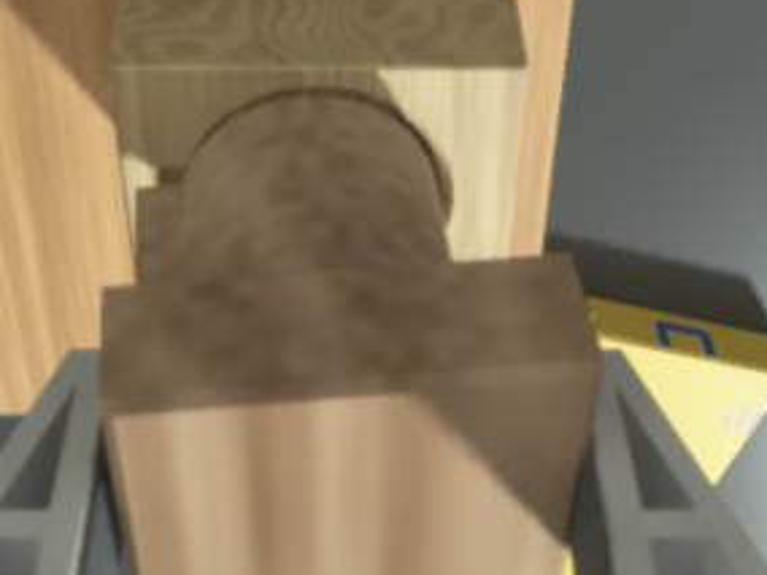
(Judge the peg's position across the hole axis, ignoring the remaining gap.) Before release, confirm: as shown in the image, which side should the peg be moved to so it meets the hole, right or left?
Right
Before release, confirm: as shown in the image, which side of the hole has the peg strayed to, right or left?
Left
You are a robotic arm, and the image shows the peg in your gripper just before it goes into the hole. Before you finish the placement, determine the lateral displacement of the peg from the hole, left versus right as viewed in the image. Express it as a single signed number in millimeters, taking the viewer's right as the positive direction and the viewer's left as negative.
-1 mm
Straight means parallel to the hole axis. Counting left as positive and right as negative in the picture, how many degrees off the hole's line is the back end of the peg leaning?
-6°
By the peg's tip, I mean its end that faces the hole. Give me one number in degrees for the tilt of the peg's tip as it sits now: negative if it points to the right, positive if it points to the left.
+6°
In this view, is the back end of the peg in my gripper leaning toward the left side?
No
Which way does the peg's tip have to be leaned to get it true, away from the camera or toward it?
Away
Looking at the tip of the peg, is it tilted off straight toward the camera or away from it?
Toward
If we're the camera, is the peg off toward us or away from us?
toward us
